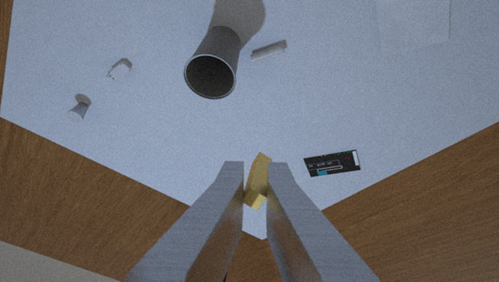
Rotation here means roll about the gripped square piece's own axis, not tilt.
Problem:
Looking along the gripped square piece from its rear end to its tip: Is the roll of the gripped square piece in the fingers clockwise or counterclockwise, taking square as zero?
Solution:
Clockwise
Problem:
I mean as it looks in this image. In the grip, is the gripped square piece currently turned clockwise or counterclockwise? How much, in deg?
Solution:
Clockwise, 29°
